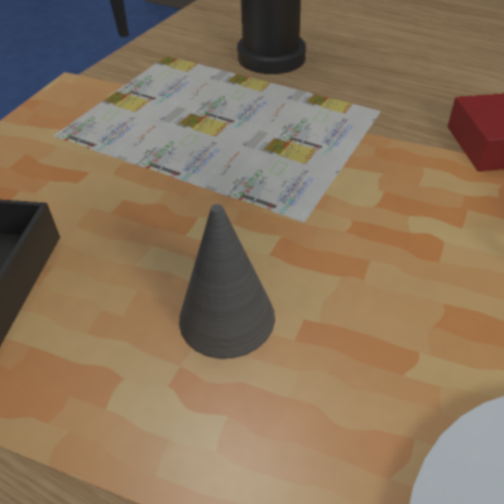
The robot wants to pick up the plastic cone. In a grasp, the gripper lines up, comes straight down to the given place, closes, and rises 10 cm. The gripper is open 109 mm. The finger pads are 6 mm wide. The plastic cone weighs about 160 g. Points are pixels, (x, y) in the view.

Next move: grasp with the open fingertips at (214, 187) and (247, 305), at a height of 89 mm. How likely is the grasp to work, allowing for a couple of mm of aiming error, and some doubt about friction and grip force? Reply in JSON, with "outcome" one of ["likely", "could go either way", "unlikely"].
{"outcome": "could go either way"}
